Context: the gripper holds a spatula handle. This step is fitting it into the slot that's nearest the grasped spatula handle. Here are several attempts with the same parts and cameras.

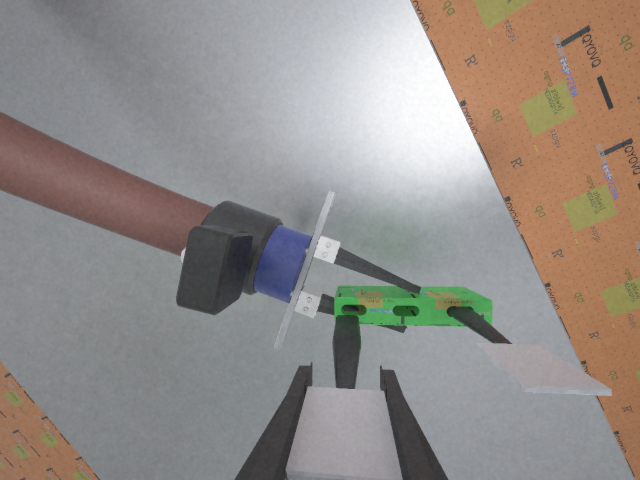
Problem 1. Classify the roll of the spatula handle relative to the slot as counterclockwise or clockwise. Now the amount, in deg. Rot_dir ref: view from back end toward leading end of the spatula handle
0°

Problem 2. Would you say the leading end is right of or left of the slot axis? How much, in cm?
left, 0.5 cm

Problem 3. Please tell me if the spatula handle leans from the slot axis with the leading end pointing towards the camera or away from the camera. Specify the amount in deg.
0°

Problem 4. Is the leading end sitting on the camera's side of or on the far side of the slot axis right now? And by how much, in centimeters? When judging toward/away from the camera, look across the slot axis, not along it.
far side, 0.4 cm

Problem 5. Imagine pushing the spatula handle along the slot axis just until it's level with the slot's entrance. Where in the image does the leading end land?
(347, 315)

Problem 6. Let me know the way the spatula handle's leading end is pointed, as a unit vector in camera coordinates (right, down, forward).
[0.11, -0.04, 0.99]

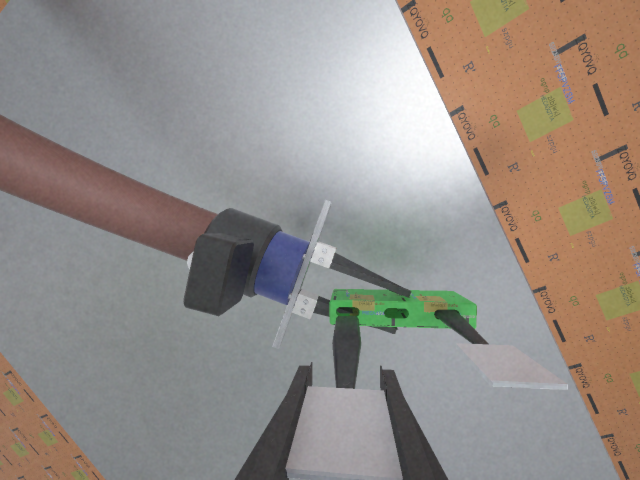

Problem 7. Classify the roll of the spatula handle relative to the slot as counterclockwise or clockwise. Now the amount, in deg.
0°

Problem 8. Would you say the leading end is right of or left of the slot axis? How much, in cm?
0.0 cm

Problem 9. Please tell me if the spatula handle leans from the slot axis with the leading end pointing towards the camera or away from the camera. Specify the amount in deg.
0°

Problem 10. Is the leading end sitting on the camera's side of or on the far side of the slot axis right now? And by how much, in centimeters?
camera's side, 0.1 cm

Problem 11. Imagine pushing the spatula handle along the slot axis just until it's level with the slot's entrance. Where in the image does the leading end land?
(347, 311)

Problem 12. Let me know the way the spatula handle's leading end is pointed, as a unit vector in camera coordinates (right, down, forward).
[0.11, -0.03, 0.99]

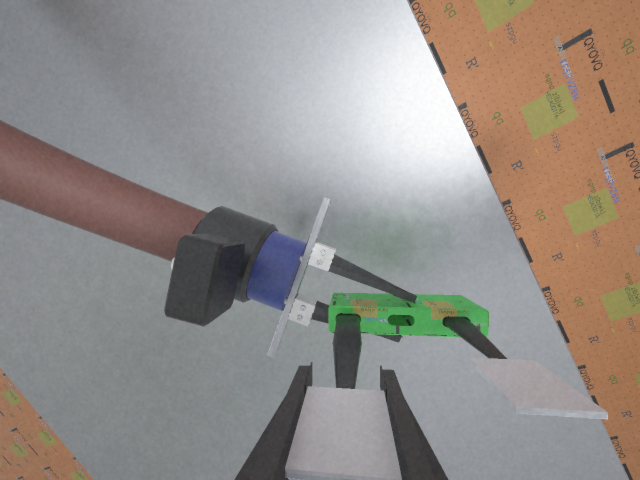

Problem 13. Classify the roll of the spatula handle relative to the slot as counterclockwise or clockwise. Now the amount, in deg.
0°

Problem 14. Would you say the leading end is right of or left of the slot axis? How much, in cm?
0.0 cm

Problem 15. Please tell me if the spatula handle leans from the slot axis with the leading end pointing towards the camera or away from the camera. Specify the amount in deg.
0°

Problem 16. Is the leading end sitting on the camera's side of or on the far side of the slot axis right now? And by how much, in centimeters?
camera's side, 0.1 cm

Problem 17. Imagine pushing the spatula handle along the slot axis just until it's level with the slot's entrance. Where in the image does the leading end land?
(348, 317)

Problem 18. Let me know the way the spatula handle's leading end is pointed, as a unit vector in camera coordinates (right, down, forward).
[0.11, -0.03, 0.99]

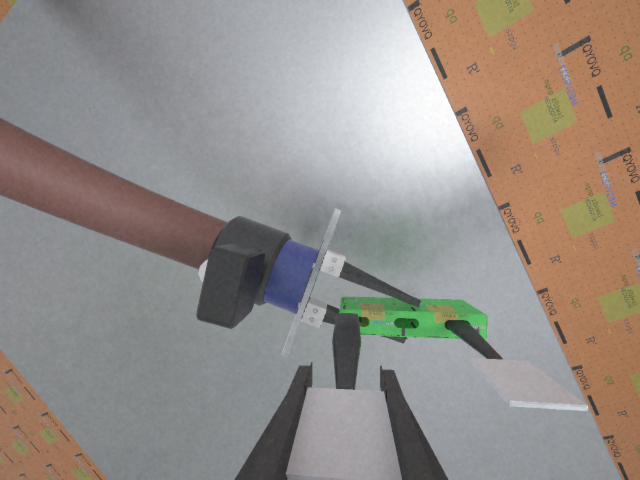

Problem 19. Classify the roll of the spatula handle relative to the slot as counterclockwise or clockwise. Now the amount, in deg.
0°

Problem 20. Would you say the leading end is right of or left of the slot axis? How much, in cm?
left, 0.8 cm

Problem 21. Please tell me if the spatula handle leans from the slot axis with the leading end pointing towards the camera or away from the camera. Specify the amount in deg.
towards, 1°

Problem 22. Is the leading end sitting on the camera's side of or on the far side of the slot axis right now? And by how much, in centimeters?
camera's side, 1.1 cm

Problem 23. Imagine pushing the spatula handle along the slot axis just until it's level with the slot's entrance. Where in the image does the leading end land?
(347, 308)

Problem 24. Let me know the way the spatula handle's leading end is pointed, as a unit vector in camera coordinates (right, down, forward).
[0.11, -0.06, 0.99]
